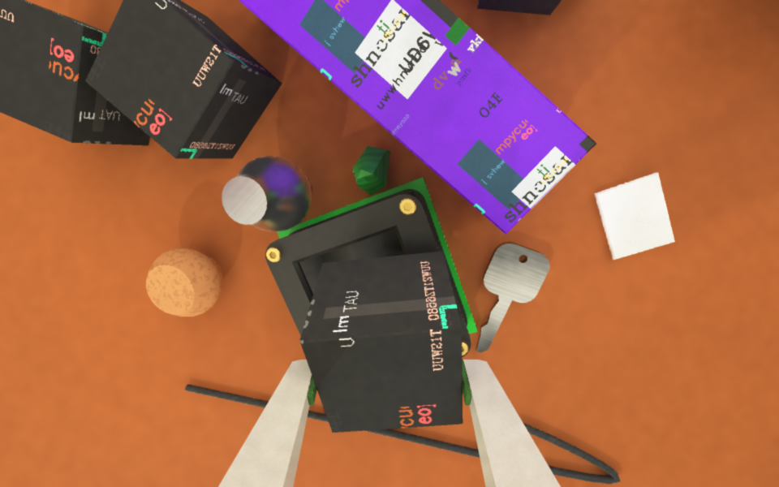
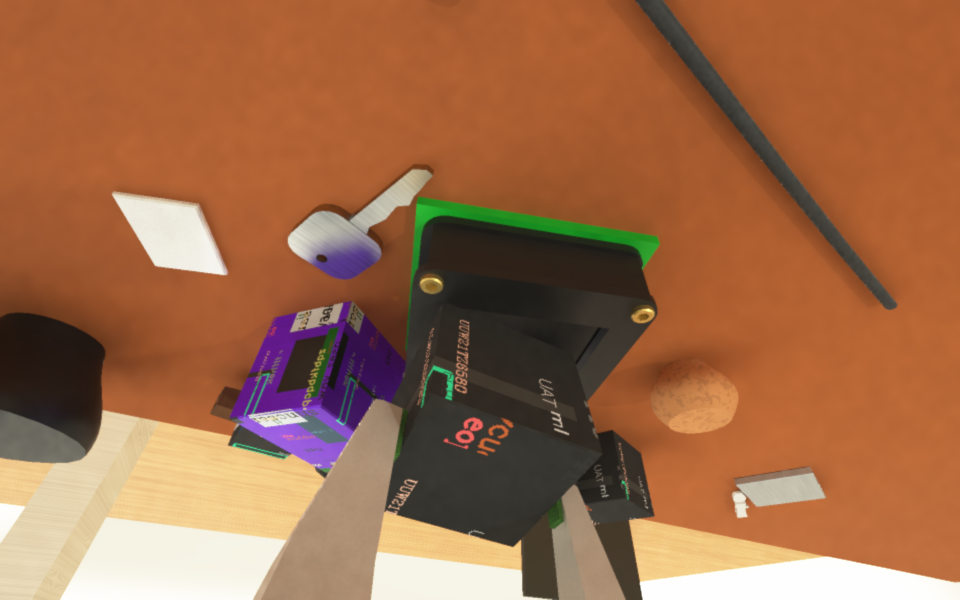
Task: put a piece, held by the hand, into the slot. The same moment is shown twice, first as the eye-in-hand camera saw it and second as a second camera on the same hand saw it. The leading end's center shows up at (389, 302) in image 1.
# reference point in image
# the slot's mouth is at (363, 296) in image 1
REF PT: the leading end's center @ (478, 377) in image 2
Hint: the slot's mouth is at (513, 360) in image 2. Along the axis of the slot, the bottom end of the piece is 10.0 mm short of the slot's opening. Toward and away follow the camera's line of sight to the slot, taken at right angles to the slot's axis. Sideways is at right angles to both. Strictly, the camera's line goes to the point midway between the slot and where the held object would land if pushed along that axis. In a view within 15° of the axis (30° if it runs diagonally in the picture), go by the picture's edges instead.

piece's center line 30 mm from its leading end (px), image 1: (389, 361)
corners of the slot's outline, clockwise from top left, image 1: (296, 264), (394, 229), (432, 329), (336, 355)
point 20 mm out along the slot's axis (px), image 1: (352, 316)
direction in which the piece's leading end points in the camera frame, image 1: [0.00, -0.51, 0.86]
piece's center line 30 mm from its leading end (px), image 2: (478, 451)
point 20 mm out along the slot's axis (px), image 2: (515, 412)
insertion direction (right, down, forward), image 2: [0.03, -0.76, 0.65]
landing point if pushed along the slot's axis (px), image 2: (479, 352)
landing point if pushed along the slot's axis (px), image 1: (392, 293)

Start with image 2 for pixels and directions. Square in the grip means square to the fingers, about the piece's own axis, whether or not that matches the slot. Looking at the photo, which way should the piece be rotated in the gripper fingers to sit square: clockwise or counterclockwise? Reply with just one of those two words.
clockwise

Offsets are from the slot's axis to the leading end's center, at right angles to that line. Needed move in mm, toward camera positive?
-5 mm

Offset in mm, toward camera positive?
5 mm

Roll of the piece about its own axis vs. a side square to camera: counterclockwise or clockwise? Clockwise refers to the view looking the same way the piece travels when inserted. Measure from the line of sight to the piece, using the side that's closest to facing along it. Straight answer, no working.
clockwise

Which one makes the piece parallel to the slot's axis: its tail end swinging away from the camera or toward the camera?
away

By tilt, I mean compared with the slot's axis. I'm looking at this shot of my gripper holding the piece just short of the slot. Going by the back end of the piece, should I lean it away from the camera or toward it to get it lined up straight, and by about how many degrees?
Away from the camera, 19°

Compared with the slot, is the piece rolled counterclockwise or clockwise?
clockwise
